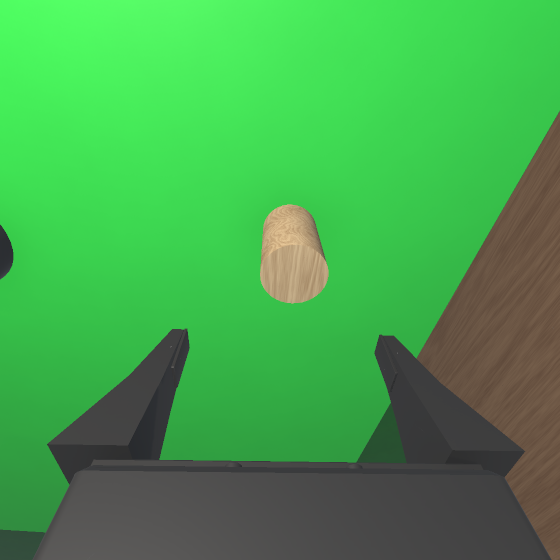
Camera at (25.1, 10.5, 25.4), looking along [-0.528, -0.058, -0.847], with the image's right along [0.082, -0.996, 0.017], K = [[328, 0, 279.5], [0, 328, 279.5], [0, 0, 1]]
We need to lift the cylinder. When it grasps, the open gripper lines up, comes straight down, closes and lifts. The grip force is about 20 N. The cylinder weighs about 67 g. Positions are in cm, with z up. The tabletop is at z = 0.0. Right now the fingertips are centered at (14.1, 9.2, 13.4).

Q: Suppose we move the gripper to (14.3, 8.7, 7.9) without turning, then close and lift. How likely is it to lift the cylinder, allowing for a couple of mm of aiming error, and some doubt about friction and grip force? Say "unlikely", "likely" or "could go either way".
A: unlikely

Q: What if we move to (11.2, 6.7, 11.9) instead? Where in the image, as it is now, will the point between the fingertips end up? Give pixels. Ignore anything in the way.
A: (322, 362)

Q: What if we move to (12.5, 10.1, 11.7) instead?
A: (264, 340)
